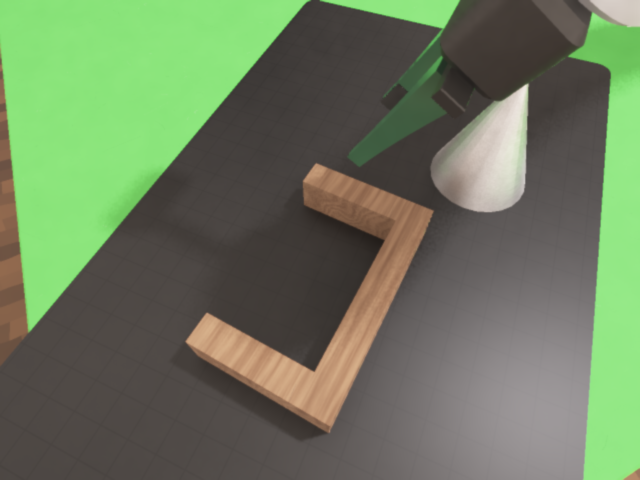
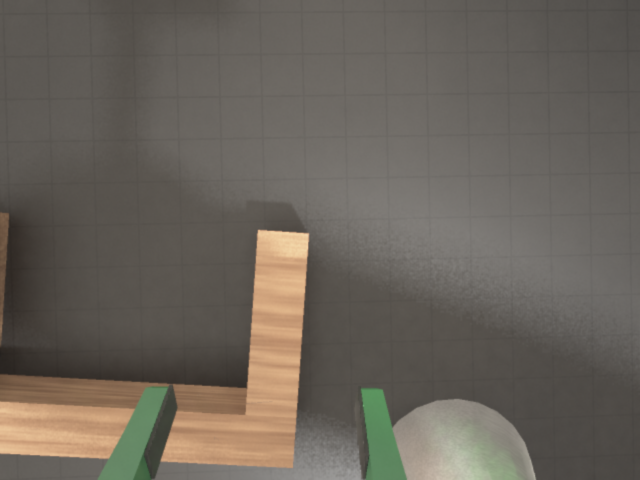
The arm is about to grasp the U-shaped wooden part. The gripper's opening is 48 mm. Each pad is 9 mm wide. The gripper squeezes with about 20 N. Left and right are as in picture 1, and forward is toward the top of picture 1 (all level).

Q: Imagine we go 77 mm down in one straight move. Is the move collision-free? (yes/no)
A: yes
